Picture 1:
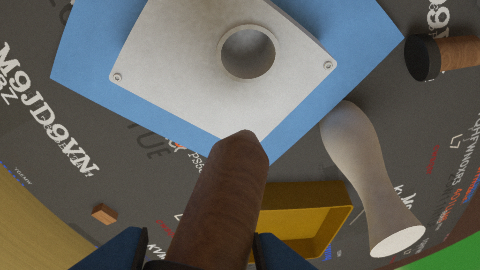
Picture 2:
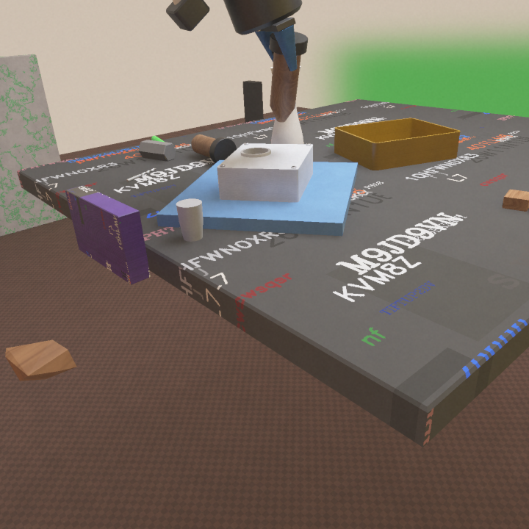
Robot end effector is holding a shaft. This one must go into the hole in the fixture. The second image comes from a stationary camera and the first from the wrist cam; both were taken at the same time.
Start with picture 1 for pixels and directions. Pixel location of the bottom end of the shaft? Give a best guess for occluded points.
(246, 137)

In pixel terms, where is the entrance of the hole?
(248, 55)

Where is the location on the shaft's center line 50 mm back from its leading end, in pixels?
(221, 216)

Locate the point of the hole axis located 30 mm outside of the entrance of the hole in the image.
(254, 80)

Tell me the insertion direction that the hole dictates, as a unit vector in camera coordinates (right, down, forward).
[-0.06, -0.65, 0.76]

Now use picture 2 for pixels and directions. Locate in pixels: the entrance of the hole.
(255, 150)

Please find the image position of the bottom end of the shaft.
(281, 120)

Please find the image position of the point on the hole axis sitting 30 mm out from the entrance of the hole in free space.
(254, 125)

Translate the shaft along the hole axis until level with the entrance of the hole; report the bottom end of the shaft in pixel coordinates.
(281, 147)

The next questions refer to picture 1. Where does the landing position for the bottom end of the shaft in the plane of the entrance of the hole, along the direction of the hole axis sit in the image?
(242, 103)

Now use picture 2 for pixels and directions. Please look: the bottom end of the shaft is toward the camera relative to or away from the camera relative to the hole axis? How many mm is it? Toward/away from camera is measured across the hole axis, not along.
away, 10 mm

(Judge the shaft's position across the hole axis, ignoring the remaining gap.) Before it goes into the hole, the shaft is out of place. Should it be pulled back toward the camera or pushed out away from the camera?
Pulled back

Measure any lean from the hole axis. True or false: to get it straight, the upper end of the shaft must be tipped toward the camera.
False

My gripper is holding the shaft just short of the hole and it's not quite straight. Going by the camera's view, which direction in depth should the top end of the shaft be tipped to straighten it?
Away from the camera

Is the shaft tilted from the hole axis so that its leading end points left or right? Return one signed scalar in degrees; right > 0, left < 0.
-6.4

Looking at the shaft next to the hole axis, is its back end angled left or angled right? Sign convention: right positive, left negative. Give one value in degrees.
+6.4
